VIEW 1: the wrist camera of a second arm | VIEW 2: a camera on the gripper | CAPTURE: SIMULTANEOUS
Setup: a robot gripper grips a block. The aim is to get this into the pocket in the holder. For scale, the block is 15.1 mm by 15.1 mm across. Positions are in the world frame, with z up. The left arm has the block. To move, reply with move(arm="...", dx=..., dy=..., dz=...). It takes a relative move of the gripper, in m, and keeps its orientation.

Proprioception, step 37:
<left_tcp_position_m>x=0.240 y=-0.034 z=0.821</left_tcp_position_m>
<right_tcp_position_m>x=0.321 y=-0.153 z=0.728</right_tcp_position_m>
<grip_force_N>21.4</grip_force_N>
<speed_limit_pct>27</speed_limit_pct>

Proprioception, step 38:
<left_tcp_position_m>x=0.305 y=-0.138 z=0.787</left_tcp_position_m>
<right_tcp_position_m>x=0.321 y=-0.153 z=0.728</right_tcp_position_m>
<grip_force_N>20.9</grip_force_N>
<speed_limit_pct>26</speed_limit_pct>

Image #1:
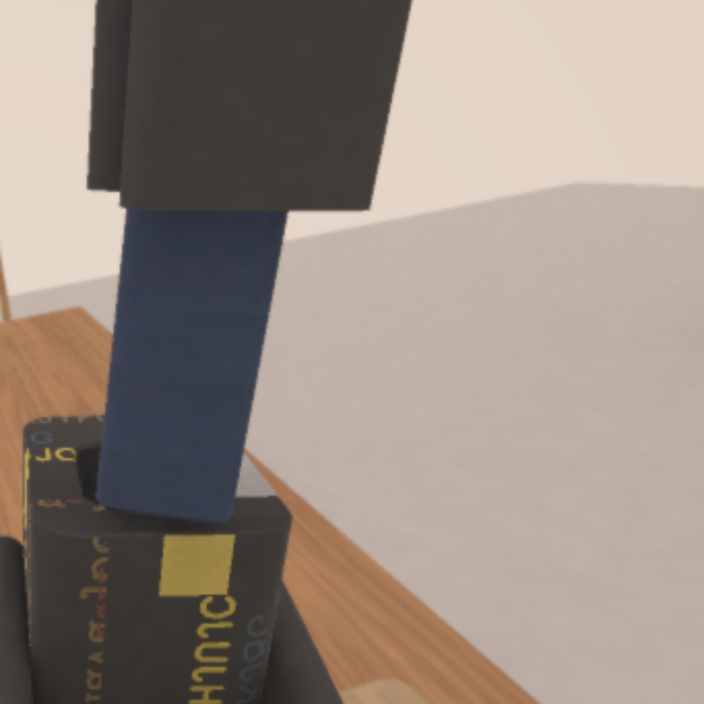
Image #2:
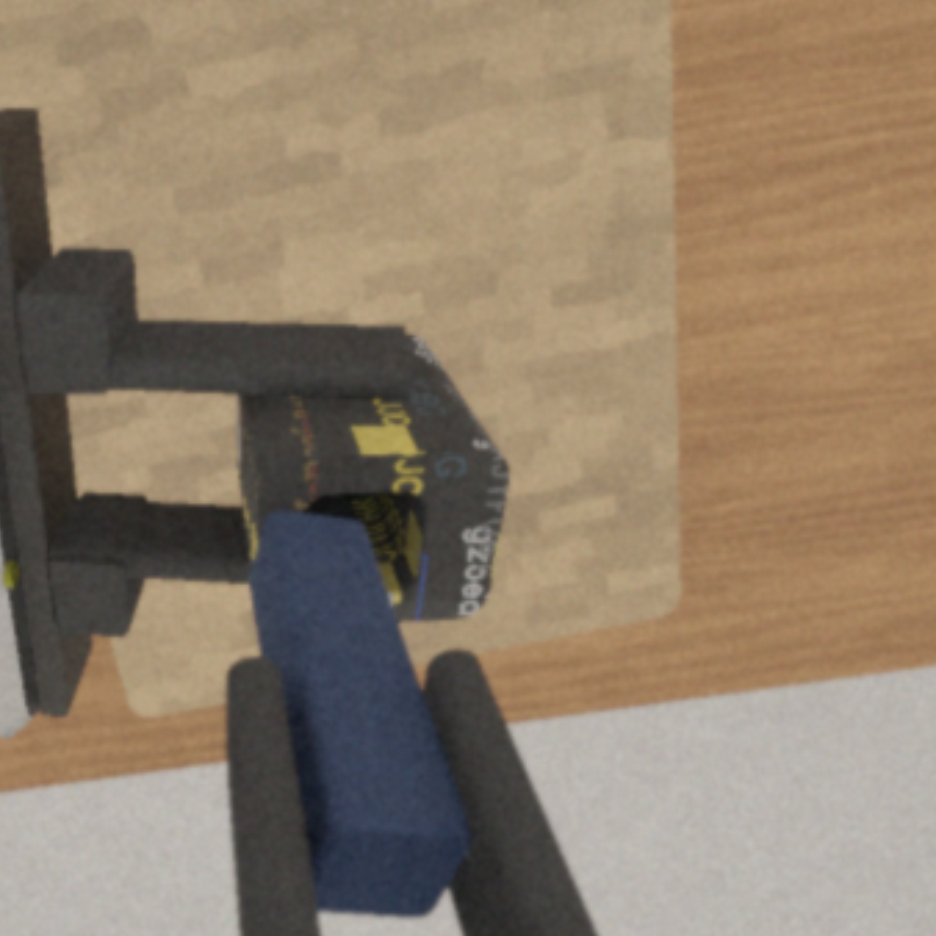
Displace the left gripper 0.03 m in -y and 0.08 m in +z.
move(arm="left", dx=0.000, dy=-0.030, dz=0.080)

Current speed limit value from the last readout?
26%
